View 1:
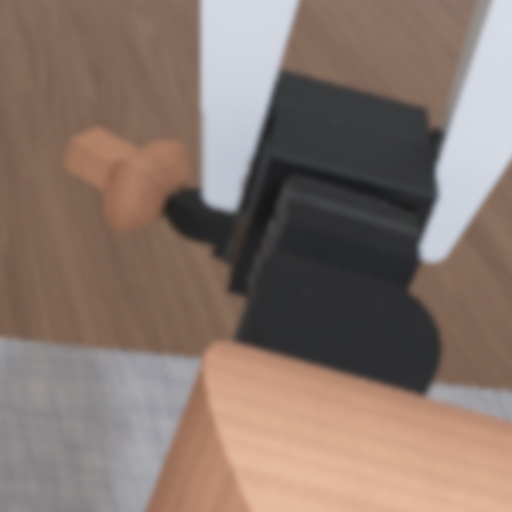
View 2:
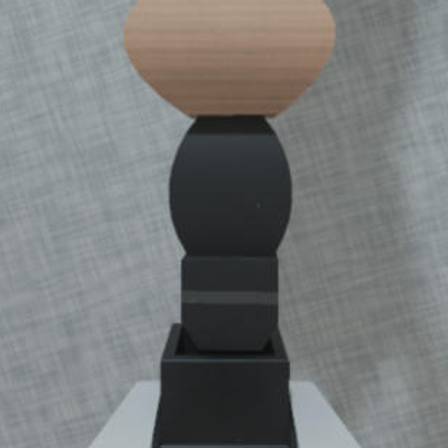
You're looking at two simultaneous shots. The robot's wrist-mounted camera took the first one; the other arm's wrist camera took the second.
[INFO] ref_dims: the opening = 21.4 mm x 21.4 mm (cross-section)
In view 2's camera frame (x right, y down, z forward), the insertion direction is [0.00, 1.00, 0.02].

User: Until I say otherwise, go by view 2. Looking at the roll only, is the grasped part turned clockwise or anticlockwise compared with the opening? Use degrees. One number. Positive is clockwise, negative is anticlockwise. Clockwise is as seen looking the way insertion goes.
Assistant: 2.7
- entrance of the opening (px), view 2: (224, 339)
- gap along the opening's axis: 1.3 mm
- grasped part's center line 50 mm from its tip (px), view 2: (231, 114)
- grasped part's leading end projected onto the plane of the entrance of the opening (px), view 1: (330, 220)
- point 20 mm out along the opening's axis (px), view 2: (224, 252)
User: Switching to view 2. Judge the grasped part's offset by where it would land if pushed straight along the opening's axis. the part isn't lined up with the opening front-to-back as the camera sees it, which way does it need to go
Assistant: back, away from the camera
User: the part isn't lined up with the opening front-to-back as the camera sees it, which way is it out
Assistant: forward, toward the camera
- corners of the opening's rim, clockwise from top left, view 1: (284, 172), (417, 207), (375, 316), (247, 285)
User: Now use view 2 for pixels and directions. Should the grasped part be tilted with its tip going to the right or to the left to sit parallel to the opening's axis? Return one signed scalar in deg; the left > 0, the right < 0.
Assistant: 0.0
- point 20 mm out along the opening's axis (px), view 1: (331, 322)
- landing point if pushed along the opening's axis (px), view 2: (231, 346)
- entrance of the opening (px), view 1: (331, 246)
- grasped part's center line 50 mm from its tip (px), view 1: (330, 441)
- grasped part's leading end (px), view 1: (330, 224)
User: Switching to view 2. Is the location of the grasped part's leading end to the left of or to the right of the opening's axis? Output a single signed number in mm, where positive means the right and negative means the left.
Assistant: 1.5
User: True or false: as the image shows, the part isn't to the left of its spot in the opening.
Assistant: True
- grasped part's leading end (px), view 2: (231, 340)
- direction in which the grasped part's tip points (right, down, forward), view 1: [0.01, -0.45, 0.89]
